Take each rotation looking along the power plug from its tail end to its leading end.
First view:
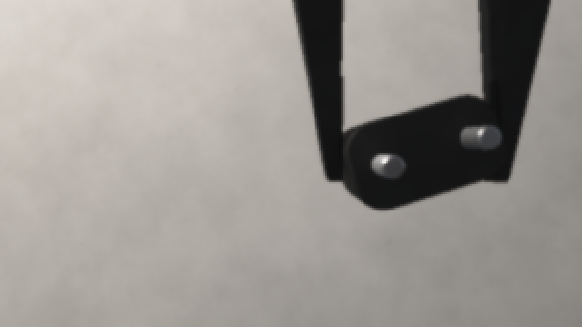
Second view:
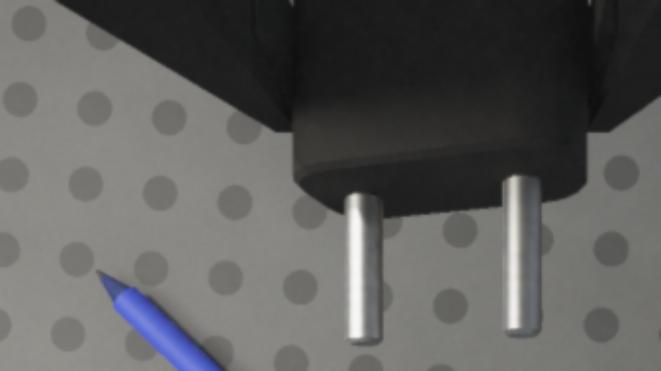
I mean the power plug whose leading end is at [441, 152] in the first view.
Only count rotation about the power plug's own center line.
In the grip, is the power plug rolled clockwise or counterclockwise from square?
clockwise
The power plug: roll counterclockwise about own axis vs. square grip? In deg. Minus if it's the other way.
-17
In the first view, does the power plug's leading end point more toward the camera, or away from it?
toward
